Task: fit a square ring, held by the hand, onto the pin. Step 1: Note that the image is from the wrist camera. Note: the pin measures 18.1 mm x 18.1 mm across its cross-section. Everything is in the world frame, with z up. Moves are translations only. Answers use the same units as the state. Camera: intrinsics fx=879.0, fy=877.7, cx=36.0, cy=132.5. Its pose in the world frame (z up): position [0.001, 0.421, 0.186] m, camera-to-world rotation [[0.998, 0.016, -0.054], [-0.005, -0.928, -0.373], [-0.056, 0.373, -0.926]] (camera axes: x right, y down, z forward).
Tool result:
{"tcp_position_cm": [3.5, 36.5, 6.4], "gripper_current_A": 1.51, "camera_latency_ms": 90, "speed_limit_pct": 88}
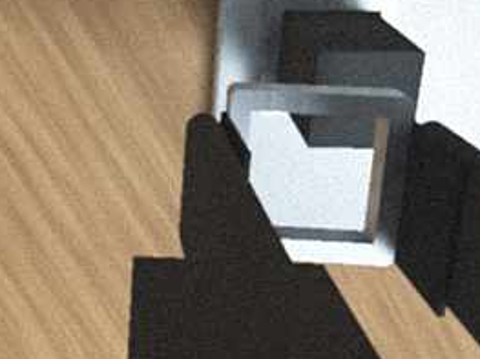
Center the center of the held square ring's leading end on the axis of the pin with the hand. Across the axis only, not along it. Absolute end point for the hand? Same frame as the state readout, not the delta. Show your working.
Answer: Now at [3.5, 36.5, 6.4]
Move by [1.5, 0.3, 0.0]
x: 3.5 + 1.5 = 5.0
y: 36.5 + 0.3 = 36.8
z: 6.4 + 0.0 = 6.4
=> [5.0, 36.8, 6.4]
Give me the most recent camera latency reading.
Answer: 90 ms
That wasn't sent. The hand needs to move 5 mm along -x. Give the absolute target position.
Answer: [3.0, 36.5, 6.4]
